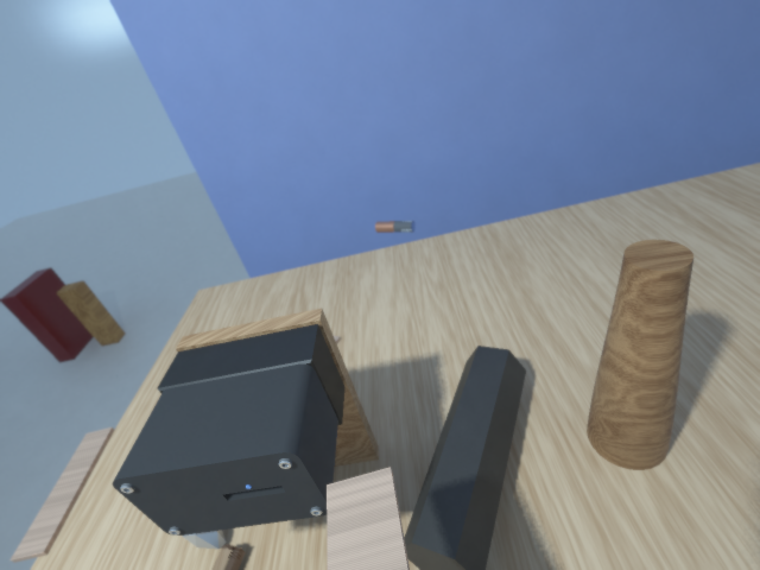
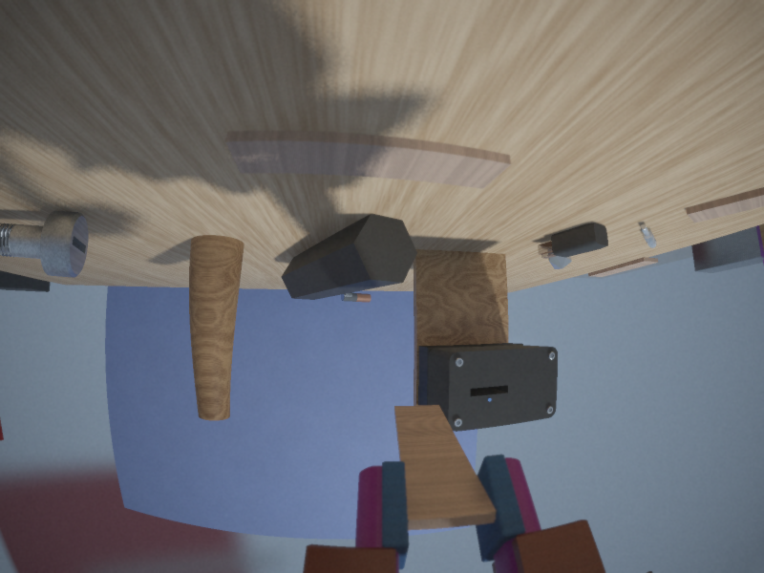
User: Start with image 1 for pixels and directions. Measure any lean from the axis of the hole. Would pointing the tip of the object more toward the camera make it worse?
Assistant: No

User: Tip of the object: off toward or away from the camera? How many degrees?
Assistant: Away, 8°

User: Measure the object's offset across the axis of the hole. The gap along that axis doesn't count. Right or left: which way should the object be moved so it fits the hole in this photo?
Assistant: left

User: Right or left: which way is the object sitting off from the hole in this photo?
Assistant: right

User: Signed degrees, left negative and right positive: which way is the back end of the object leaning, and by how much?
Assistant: +5°

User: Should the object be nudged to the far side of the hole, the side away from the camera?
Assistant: Yes

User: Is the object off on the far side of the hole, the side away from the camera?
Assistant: No
